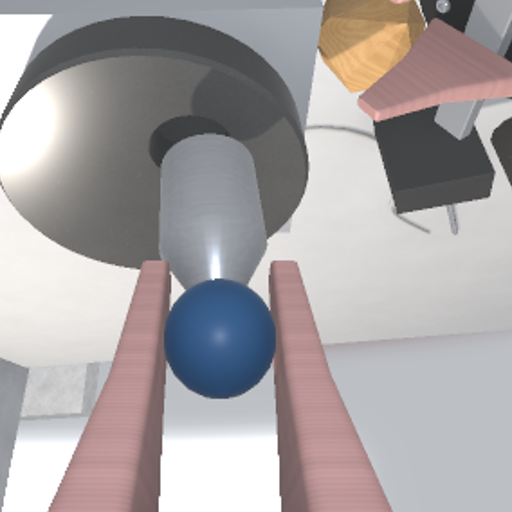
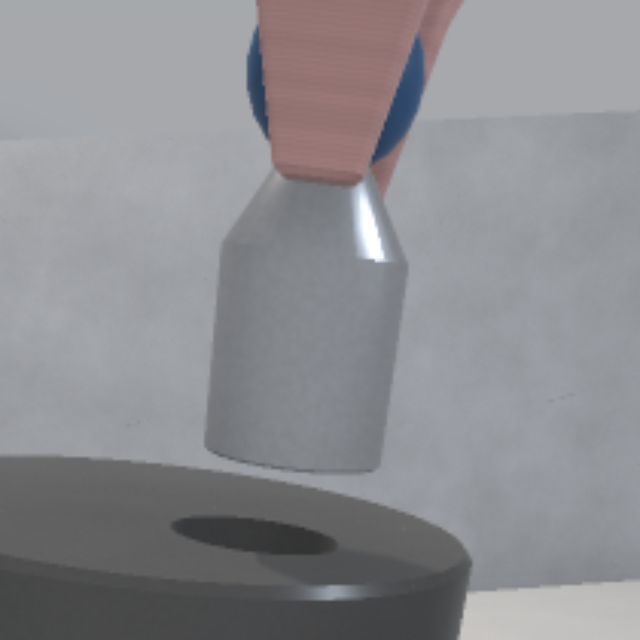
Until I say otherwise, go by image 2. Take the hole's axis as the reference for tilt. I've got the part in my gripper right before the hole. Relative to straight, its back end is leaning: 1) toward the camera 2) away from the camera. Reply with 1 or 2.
1
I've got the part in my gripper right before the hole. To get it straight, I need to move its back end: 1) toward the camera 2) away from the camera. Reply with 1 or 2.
2
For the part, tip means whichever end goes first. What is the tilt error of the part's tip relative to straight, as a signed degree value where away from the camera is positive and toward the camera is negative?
+2°
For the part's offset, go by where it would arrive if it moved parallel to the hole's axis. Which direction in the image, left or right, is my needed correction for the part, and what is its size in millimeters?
Left, 3.5 mm
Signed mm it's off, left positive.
-3.5 mm
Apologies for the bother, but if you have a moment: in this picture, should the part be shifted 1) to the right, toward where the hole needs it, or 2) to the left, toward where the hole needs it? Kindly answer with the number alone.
2
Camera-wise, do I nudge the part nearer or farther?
farther
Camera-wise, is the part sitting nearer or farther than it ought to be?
nearer
